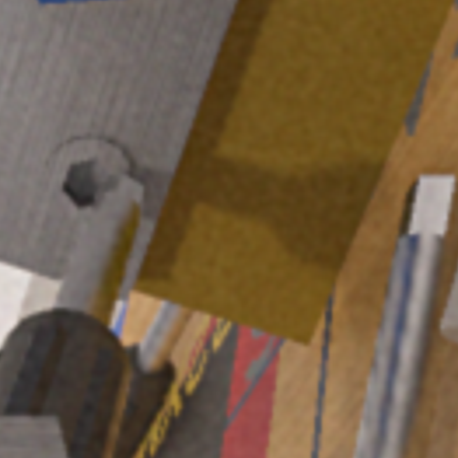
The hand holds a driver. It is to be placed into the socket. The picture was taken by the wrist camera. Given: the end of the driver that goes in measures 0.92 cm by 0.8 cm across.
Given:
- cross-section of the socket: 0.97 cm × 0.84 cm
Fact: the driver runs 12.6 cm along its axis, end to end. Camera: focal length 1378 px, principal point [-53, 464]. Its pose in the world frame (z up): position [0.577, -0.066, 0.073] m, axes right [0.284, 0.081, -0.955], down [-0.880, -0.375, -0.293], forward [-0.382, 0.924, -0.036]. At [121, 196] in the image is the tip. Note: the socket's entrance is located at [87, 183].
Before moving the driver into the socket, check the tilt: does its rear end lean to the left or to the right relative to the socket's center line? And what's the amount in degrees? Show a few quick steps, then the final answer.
Tip at [121, 196]
50 mm back along its center line: [83, 310]
If it were straight, that would be at [133, 262]
The difference has a component of 47.9 px to the left
At about 6.75 px/mm, that's 47.9 / 6.75 = 7.1 mm
Its rear end leans asin(7.1 / 50) = 8° that way, so its tip points to the right
Answer: left, 8°
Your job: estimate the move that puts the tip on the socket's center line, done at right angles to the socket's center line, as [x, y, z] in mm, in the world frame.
[-0.1, 0.0, 6.4]
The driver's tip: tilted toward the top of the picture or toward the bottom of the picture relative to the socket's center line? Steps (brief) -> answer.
Tip at [121, 196]
50 mm back along its center line: [83, 310]
If it were straight, that would be at [133, 262]
The difference has a component of 50.6 px toward the bottom of the picture
At about 6.56 px/mm, that's 50.6 / 6.56 = 7.7 mm
Its rear end leans asin(7.7 / 50) = 9° that way, so its tip points toward the top of the picture
Answer: up
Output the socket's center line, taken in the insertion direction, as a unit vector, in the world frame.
[0.00, 1.00, 0.00]
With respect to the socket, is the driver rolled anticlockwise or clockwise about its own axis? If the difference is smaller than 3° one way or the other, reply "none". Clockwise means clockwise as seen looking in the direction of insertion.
anticlockwise
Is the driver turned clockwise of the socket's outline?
No.
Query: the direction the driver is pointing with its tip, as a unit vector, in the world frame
[0.19, 0.98, -0.09]
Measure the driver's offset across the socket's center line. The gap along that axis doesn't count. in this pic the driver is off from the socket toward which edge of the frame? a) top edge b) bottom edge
b
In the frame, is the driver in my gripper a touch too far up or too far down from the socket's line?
down
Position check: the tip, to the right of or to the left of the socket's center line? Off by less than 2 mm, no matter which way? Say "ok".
right
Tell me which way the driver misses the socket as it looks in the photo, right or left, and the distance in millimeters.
Right, 6.1 millimeters
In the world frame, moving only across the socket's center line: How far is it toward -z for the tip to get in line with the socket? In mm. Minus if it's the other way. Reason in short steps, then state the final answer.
Move to the right ≈ -6.1 mm, along [0.29, 0.00, -0.96]
Move toward the bottom of the picture ≈ -1.7 mm, along [-0.96, 0.00, -0.29]
z: -6.1 × -0.96 + -1.7 × -0.29 = 6.3 mm
Answer: -6.3
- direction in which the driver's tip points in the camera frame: [0.22, -0.51, 0.83]
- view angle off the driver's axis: 21°
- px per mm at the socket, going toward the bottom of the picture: 5.5
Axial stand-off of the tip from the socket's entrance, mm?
Unclear when looking along the axis: about 0 to 11 mm. A look from the side would help.
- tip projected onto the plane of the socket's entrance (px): [121, 193]
